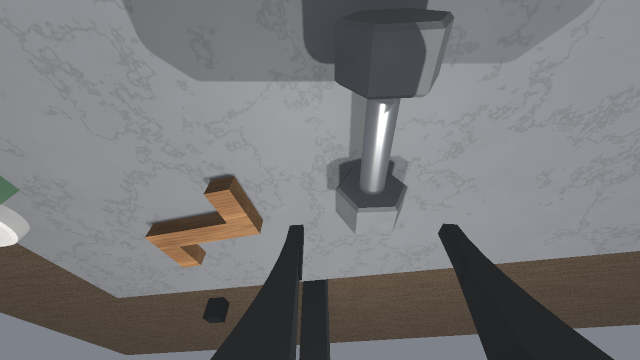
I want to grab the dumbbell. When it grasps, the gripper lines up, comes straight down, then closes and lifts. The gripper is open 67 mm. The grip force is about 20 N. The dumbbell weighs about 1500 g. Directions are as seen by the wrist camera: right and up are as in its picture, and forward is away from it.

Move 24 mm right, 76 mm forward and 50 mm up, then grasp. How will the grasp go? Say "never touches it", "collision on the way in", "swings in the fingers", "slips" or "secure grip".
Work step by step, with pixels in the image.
Open fingertips: (339, 147) and (421, 147)
Their height above the table: 39 mm
Way in: clear.
The fingers overlap it by 4 mm from their tips.
They meet a corner or a slope.
That's too steep for friction to hold.
Answer: slips

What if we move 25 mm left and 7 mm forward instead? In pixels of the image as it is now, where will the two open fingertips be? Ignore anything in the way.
(257, 226) and (385, 225)

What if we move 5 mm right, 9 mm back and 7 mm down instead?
(314, 248) and (461, 247)
